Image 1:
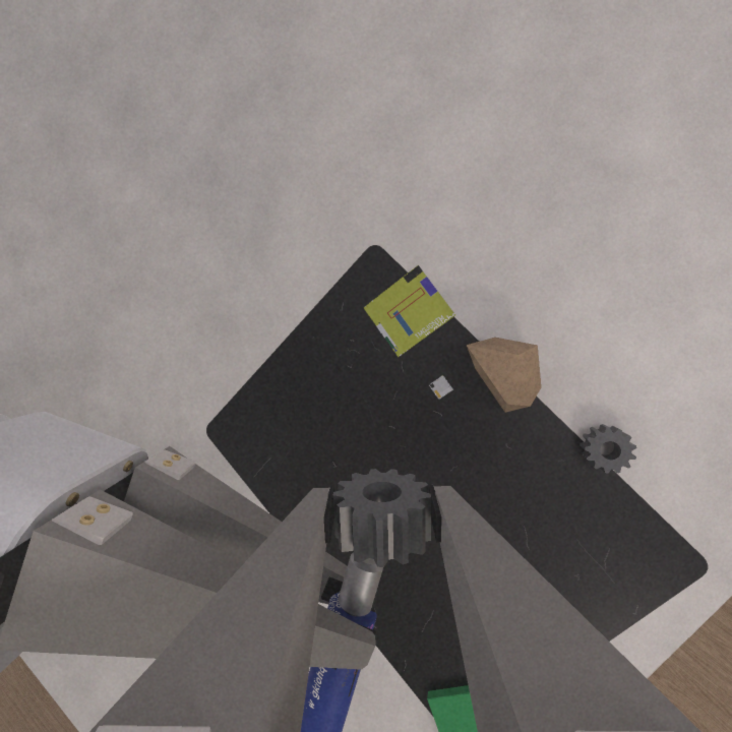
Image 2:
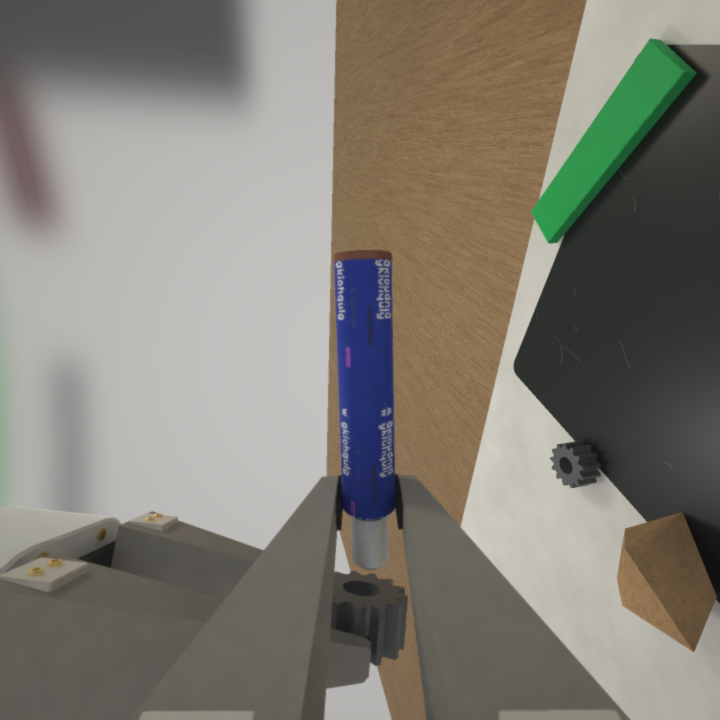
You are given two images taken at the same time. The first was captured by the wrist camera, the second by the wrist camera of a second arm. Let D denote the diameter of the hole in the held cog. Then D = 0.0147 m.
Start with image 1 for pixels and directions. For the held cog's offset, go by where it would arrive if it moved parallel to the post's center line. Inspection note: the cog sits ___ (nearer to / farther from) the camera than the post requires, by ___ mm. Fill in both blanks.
Nearer to, 3 mm
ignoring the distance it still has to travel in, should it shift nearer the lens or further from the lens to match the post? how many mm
further from the lens, 3 mm
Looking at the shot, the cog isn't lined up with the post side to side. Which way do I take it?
Left
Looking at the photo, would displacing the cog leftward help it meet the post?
Yes
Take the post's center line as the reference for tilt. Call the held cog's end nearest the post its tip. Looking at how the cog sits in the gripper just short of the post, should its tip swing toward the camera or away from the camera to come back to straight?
Its tip should swing 10° toward the camera.
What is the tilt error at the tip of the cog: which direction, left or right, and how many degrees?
Right, 16°
